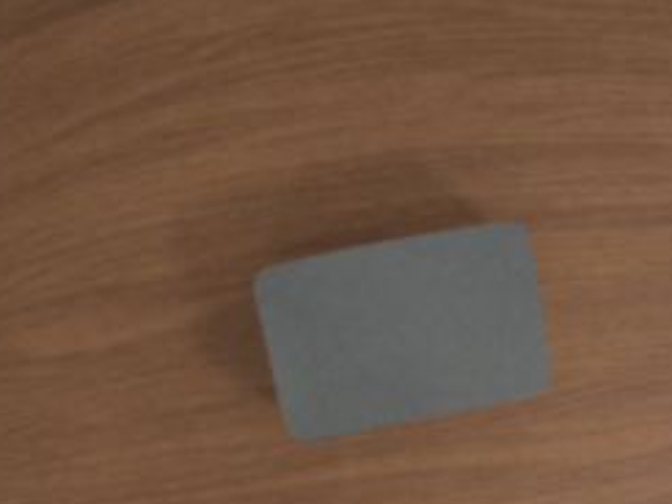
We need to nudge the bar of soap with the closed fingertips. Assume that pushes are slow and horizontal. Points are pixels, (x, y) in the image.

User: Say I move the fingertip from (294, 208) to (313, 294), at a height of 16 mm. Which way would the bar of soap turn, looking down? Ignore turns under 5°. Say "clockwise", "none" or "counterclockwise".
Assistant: counterclockwise

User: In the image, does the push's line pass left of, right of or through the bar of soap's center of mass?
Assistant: Left of it

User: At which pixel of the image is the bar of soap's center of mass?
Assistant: (403, 326)

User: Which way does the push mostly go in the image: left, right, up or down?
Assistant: down
